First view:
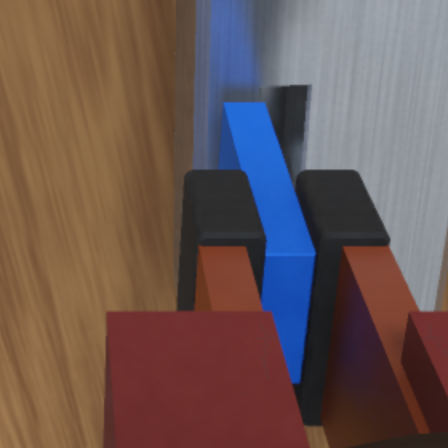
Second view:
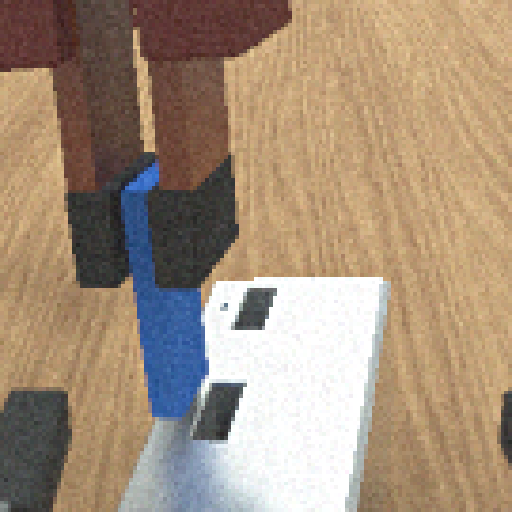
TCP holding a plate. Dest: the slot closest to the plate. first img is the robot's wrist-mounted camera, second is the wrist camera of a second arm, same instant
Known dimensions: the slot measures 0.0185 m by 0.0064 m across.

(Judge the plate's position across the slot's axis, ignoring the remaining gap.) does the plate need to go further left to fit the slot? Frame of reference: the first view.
no
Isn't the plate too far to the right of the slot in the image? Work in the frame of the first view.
No
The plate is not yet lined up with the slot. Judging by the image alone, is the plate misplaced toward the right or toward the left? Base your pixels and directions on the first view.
Toward the left
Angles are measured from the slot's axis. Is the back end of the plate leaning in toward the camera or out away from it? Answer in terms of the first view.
toward
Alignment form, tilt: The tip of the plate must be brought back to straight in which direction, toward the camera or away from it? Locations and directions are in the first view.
The tip must be brought back 5.3° toward the camera.
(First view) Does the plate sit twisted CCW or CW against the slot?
It sits twisted 2.7° CW.
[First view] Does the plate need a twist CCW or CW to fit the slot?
It needs a 2.7° twist CCW.
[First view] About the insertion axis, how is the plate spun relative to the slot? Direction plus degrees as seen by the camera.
CW 2.7°
